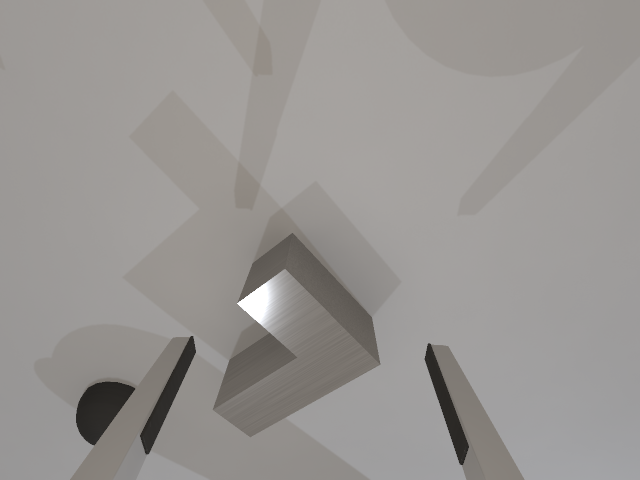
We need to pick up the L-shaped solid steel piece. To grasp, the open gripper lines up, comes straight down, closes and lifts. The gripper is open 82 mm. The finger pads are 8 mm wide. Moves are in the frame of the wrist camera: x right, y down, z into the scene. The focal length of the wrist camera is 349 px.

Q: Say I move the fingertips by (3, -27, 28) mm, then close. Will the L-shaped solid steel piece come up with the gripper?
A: No
